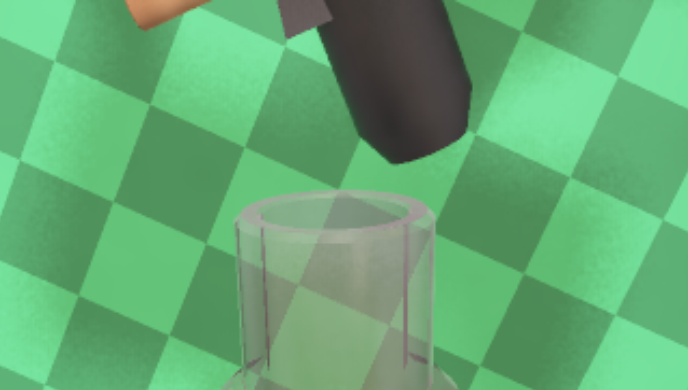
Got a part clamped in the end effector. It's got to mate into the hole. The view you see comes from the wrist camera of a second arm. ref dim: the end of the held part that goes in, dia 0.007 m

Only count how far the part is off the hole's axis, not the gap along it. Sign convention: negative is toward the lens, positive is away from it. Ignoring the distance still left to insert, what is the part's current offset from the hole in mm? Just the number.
7.0

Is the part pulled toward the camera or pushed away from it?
pushed
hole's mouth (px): [334, 210]
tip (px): [427, 145]
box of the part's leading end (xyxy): [389, 127, 466, 164]
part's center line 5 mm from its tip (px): [396, 62]
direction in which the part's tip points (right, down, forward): [0.39, 0.81, 0.43]
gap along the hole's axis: 2.0 mm
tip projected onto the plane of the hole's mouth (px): [427, 181]
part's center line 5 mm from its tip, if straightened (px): [429, 54]
